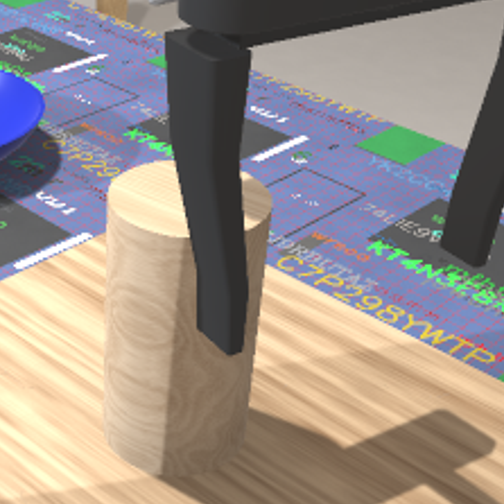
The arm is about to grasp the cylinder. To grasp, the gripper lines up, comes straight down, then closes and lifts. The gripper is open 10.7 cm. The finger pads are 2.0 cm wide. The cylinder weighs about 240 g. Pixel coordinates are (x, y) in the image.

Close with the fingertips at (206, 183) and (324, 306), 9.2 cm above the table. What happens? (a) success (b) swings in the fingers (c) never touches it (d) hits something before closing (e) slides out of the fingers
e
